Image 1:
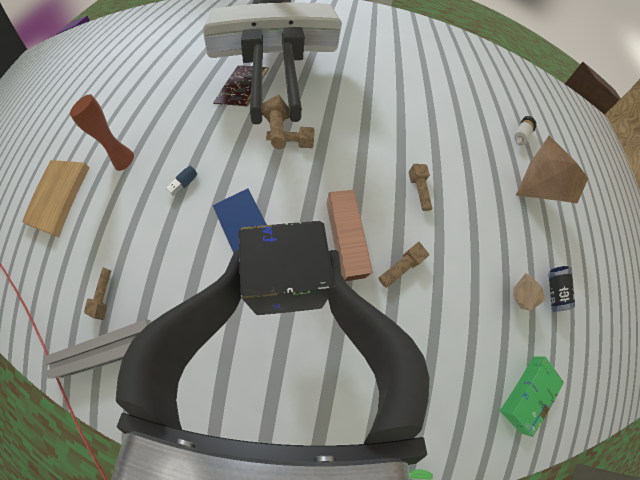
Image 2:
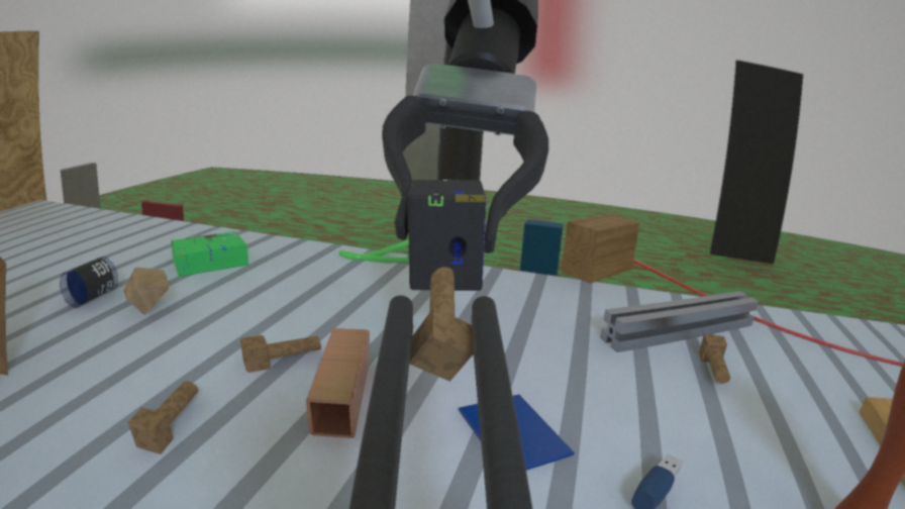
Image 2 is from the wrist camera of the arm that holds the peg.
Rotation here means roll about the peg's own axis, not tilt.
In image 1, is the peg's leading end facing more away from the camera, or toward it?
toward

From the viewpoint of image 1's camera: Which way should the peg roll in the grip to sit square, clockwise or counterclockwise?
clockwise

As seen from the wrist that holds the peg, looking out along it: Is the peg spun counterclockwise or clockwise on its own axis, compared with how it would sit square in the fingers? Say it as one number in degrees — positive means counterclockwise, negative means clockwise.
-31

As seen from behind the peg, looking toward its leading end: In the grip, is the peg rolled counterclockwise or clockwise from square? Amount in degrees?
clockwise, 31°

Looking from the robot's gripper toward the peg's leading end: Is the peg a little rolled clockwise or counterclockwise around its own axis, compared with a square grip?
clockwise
